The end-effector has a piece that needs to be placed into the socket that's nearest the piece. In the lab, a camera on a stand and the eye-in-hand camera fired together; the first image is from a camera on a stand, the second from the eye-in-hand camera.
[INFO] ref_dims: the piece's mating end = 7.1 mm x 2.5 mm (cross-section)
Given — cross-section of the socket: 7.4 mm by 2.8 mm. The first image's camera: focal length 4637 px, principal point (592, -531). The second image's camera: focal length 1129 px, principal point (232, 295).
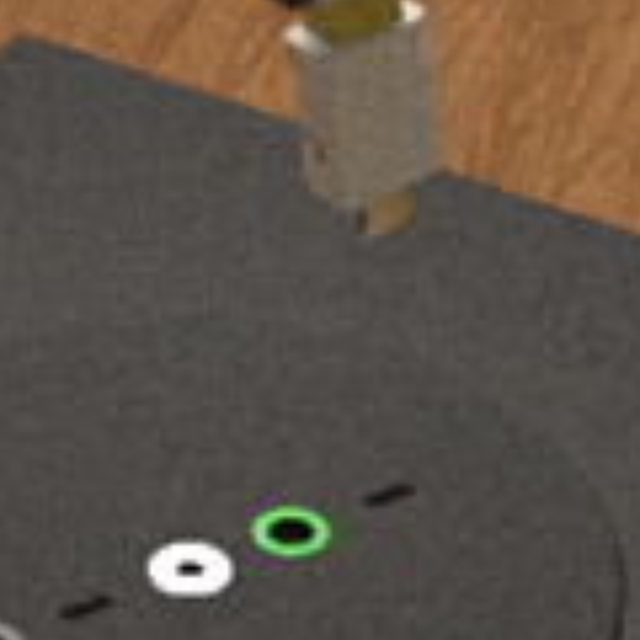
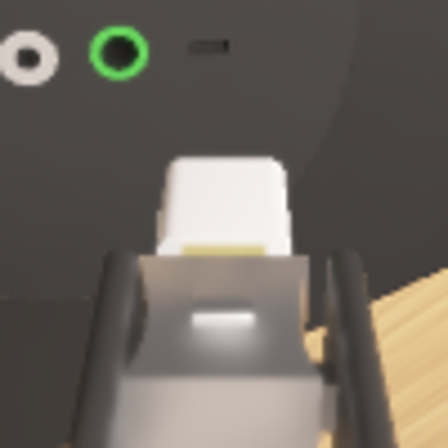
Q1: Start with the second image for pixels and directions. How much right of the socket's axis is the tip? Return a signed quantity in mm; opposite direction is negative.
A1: -3

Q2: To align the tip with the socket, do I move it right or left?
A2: Right

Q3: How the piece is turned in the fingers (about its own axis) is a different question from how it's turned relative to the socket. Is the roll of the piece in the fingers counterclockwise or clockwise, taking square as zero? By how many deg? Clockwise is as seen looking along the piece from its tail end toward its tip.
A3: Hard to tell from this view: probably between 12° clockwise and 16° counterclockwise. I'd look again from closer, or from another side.

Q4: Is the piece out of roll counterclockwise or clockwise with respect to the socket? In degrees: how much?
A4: Can't tell exactly from this view: somewhere between 21° clockwise and 7° counterclockwise. A closer look or another angle would help.

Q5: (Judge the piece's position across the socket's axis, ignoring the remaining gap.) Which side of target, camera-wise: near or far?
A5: Near.

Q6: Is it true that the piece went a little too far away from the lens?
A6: No

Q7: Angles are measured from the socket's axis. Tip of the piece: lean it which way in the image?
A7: Left

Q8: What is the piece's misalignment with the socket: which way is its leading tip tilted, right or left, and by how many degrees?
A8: Right, 7 degrees

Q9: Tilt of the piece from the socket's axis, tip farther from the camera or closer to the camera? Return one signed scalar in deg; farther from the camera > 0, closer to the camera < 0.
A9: 8

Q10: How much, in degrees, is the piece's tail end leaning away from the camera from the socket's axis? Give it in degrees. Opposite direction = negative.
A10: -8
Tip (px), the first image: (384, 226)
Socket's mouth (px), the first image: (389, 495)
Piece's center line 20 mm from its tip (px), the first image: (364, 94)
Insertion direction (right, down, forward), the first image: [-0.08, 0.92, 0.38]
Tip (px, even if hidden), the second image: (225, 169)
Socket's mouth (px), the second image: (208, 47)
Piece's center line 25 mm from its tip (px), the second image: (224, 251)
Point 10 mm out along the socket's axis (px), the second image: (216, 73)
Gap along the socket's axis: 43 mm
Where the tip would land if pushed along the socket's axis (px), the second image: (190, 44)
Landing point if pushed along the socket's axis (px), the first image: (366, 499)
